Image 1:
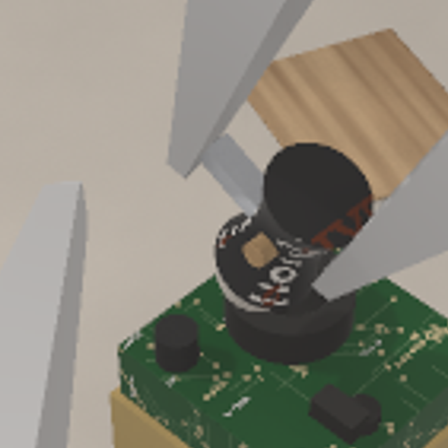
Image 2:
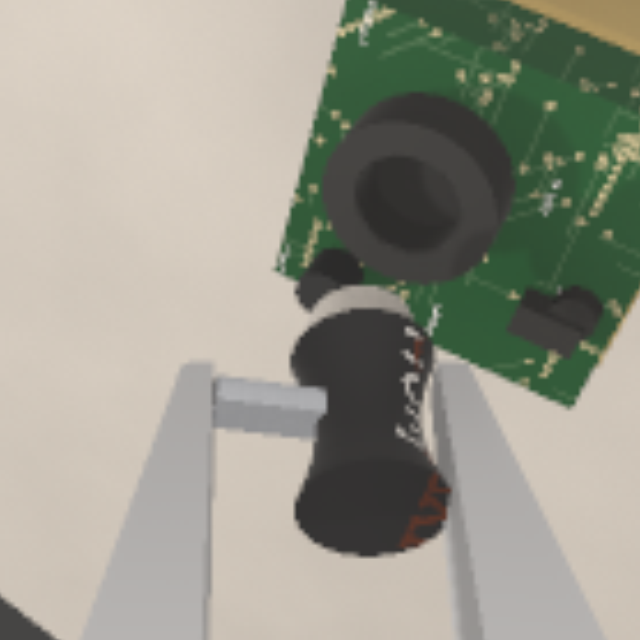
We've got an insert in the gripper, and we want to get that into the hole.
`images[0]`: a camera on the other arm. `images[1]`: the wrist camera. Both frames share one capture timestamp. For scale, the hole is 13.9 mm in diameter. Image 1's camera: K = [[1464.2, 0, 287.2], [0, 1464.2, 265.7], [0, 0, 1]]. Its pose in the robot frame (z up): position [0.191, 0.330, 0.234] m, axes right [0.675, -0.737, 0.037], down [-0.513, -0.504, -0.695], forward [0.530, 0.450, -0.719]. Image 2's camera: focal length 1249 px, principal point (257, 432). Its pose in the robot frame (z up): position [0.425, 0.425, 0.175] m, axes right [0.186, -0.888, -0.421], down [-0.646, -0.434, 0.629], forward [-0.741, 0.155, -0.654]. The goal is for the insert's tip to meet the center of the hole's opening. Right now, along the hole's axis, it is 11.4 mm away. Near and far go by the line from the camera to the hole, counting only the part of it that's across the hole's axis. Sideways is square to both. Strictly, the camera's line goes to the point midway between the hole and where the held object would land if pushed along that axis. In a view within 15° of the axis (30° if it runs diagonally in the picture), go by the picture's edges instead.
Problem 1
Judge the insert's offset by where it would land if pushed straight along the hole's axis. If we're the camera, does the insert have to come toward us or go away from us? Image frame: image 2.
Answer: toward us
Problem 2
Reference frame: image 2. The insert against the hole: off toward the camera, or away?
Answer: away
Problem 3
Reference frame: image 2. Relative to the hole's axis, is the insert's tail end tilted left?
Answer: no
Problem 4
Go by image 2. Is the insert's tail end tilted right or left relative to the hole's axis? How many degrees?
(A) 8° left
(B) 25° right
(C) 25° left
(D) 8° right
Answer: B
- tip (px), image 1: (253, 276)
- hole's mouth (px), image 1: (290, 285)
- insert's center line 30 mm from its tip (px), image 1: (318, 196)
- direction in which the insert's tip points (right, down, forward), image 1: [-0.35, 0.41, 0.84]
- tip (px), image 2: (359, 322)
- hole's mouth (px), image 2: (406, 206)
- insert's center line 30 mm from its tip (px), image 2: (373, 506)
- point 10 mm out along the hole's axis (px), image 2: (379, 248)
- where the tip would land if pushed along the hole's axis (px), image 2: (390, 274)
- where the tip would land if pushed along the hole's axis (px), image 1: (251, 321)
